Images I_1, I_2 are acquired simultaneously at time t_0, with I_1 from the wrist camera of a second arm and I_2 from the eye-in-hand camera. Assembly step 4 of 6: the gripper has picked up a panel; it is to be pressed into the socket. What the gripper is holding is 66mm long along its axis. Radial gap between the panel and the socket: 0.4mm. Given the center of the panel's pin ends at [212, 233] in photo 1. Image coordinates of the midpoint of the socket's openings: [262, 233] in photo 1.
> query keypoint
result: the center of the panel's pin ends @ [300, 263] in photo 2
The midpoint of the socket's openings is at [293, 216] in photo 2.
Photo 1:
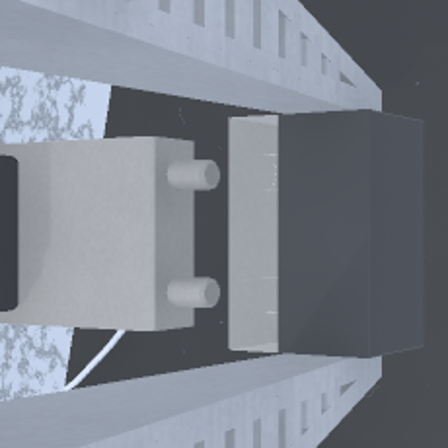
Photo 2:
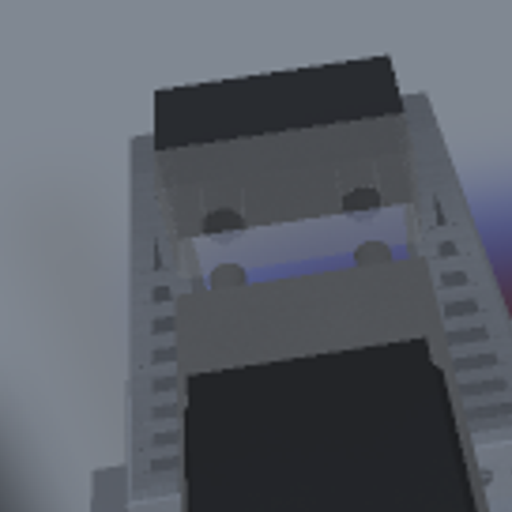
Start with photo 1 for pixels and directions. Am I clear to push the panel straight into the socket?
Yes. It's lined up and straight, so slide it straight in.
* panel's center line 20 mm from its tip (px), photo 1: [117, 233]
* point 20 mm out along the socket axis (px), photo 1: [162, 233]
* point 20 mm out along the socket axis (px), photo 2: [307, 316]
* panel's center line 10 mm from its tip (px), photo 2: [307, 315]
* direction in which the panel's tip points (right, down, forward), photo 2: [-0.14, -0.71, 0.69]
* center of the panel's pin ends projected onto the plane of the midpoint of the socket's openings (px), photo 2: [293, 216]
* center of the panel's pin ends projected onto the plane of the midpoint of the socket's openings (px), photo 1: [262, 233]
